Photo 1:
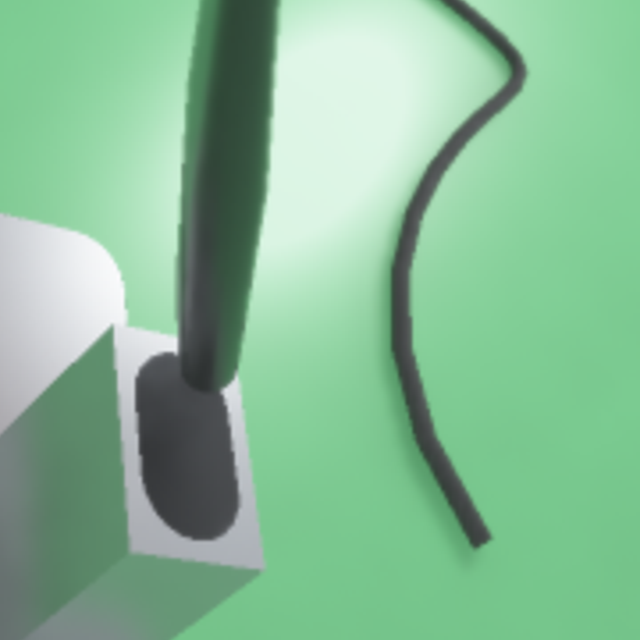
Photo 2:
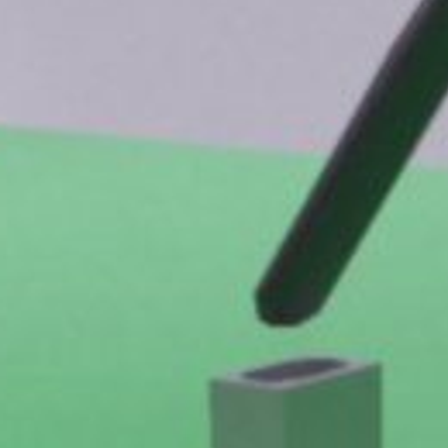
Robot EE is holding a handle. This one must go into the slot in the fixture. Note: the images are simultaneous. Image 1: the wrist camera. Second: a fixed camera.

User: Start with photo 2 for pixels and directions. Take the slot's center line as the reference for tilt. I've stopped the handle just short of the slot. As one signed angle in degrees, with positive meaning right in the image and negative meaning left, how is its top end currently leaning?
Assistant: 30°
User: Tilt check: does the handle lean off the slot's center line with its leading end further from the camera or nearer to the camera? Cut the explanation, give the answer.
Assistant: further
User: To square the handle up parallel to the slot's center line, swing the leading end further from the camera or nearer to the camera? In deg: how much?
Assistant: 14° nearer
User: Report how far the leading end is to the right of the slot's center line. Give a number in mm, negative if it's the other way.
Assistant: -3.3
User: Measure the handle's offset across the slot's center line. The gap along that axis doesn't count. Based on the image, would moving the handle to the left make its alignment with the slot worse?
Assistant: Yes
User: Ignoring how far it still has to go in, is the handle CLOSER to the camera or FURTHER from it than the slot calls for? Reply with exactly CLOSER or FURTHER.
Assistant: CLOSER
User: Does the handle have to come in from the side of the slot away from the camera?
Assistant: No
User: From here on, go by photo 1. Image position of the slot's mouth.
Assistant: [186, 442]
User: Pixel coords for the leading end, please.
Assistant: [205, 333]
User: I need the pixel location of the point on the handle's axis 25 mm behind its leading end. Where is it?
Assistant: [213, 253]
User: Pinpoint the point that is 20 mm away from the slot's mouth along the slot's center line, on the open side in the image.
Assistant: [277, 364]
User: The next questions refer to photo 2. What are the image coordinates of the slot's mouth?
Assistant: [295, 369]
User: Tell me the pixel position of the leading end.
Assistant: [276, 320]
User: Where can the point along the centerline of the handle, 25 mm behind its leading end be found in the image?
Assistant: [343, 204]
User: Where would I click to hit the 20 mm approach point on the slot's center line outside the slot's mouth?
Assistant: [292, 262]
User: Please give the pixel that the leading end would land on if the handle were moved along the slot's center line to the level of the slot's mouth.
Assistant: [278, 379]
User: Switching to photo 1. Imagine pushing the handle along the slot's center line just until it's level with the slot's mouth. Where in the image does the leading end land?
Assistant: [159, 375]
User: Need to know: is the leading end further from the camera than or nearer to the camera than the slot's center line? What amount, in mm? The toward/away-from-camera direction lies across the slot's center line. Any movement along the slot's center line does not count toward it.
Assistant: 3.2 mm further
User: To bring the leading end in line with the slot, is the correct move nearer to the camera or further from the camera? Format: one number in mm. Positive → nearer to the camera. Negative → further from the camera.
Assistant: 3.2
